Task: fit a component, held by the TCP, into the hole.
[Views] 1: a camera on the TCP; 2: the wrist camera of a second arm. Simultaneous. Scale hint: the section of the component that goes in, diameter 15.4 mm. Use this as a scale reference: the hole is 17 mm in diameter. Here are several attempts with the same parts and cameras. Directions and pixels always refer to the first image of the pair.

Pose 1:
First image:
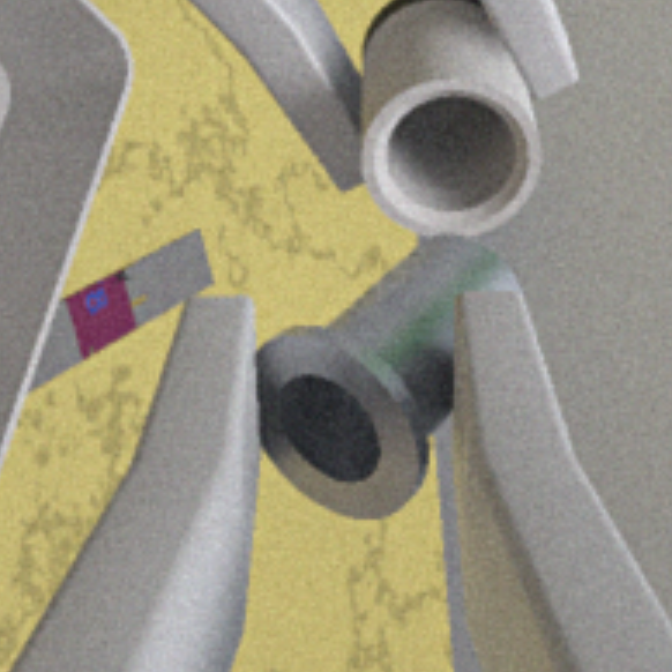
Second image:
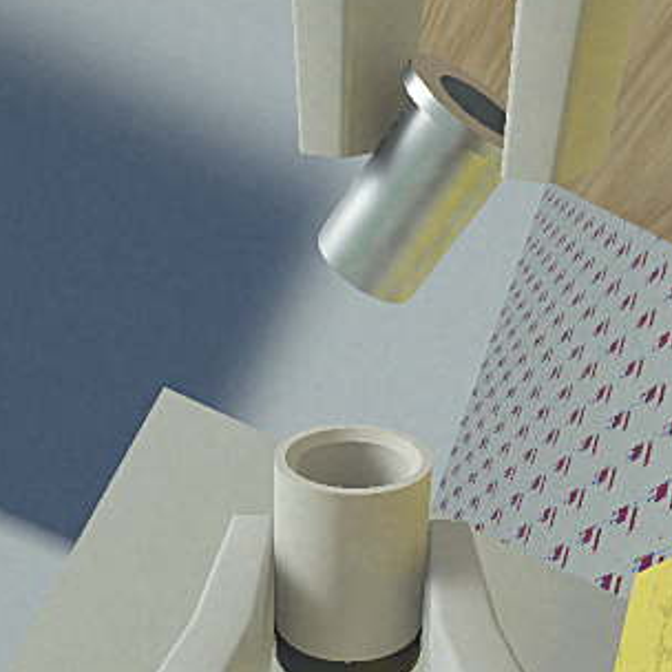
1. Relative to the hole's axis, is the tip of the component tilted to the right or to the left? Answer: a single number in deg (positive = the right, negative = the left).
34
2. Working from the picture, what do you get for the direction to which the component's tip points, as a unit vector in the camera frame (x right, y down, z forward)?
[0.52, -0.36, 0.77]

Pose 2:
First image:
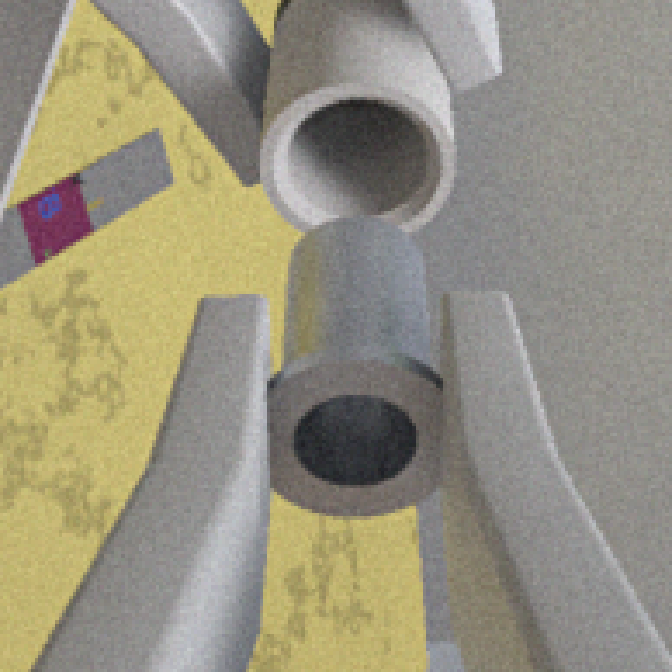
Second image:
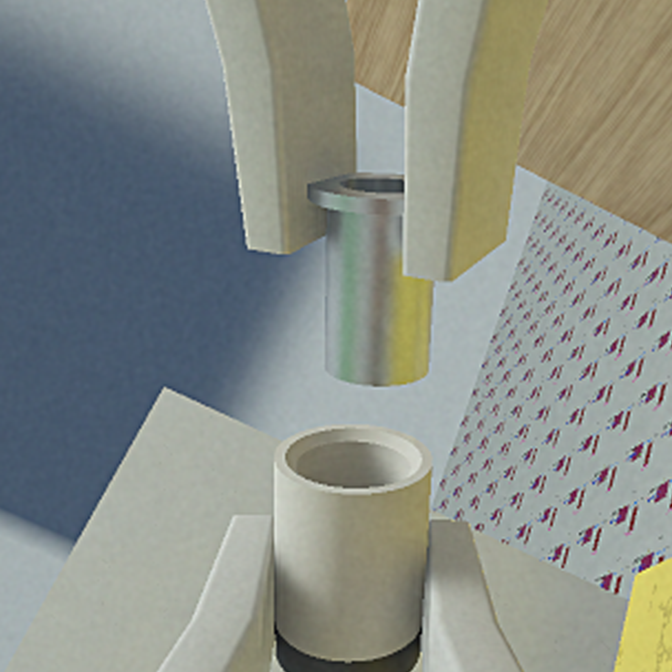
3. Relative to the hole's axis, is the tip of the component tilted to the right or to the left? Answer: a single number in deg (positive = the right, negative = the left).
0
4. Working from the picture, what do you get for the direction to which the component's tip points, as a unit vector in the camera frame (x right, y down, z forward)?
[-0.04, -0.49, 0.87]
